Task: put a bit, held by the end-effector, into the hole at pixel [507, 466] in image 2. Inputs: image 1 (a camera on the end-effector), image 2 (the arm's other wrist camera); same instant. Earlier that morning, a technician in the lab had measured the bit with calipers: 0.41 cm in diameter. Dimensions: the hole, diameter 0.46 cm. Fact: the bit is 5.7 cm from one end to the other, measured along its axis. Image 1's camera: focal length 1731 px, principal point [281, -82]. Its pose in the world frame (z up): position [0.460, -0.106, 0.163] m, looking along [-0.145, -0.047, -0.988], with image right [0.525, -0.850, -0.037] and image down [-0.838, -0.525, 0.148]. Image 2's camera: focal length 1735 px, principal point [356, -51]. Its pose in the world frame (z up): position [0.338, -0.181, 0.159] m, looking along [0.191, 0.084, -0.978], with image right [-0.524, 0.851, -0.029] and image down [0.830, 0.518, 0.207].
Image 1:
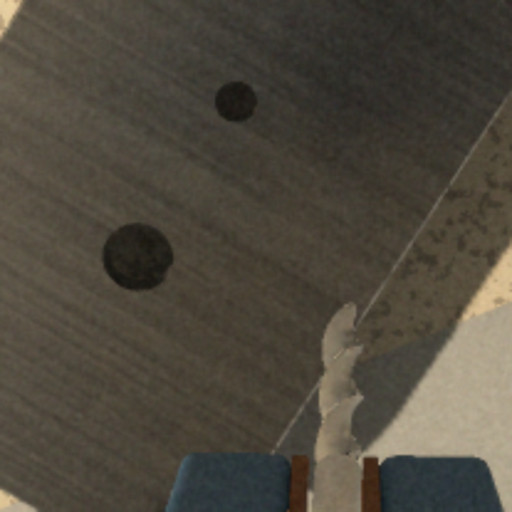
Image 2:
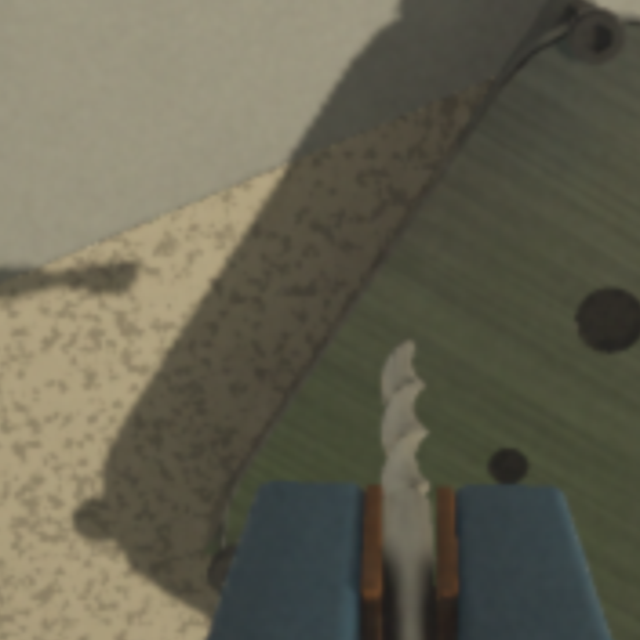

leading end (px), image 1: [344, 320]
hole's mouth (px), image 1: [236, 101]
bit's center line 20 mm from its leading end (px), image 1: [340, 412]
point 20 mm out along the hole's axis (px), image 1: [223, 154]
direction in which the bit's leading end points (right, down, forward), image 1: [0.05, -0.18, 0.98]
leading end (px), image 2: [402, 357]
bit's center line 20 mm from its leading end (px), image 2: [404, 447]
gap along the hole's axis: 13.3 mm
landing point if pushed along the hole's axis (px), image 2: [402, 304]
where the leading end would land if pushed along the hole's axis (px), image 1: [344, 274]

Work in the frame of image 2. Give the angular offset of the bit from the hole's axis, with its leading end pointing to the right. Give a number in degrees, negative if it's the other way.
-0.9

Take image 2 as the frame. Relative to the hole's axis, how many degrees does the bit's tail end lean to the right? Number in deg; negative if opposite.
0.9

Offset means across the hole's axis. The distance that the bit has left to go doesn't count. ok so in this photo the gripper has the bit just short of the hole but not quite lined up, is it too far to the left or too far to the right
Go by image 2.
too far to the left

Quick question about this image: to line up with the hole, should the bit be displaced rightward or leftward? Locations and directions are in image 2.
It should be displaced rightward.

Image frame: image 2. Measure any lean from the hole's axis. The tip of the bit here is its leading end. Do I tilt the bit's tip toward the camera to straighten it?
Yes.

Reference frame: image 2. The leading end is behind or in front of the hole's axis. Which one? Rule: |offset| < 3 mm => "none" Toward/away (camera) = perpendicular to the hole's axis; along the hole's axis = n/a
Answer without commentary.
in front
